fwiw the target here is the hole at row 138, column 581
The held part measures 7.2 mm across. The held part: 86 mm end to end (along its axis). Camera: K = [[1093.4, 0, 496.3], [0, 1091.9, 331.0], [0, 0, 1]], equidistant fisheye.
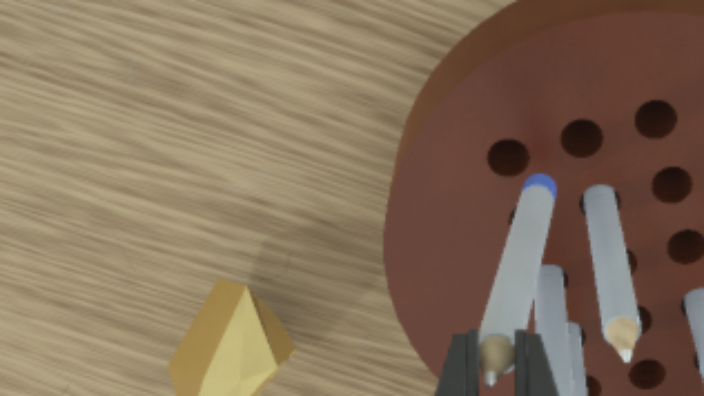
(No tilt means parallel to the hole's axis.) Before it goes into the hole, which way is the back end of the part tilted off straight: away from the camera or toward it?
The back end is tilted 8° toward the camera.
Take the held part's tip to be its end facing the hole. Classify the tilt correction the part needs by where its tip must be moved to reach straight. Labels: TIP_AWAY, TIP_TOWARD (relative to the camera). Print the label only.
TIP_TOWARD
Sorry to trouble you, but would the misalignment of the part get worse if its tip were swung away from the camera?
Yes
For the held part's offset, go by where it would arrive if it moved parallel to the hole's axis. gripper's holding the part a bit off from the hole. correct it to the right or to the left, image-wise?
to the right
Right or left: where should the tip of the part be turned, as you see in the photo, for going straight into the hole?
left
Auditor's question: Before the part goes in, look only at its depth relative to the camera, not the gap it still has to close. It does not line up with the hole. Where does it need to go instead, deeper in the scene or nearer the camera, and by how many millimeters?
Nearer the camera, 6.5 mm
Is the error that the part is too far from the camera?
Yes
